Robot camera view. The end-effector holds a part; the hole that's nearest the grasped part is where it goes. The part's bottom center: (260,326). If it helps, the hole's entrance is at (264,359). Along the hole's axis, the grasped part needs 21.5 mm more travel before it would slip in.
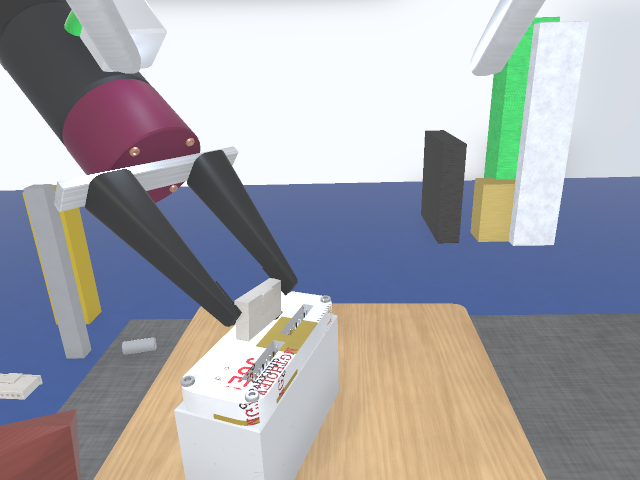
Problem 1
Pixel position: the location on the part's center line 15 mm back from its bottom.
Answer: (259,298)

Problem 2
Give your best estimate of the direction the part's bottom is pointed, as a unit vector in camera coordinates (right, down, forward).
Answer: [-0.03, 0.98, 0.22]

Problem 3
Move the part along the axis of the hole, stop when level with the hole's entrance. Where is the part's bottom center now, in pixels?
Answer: (263,362)

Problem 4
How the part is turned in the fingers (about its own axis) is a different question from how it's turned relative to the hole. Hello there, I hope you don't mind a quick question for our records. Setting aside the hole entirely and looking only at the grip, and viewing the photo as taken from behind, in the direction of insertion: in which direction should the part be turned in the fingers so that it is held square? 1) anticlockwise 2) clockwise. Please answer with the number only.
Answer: 2

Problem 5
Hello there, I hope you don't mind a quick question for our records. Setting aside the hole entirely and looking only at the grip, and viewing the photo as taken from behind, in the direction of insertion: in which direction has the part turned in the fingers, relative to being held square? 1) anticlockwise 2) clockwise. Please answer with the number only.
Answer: 1

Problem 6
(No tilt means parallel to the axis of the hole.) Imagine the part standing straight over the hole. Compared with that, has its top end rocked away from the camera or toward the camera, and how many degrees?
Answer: Away from the camera, 7 degrees.

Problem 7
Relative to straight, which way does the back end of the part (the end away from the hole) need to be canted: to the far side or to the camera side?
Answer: Camera side

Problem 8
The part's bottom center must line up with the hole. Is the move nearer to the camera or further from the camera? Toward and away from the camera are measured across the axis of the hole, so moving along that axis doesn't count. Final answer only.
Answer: further

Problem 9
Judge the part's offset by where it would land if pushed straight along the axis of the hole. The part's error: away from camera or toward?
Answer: Toward the camera.

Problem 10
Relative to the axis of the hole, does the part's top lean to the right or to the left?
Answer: right
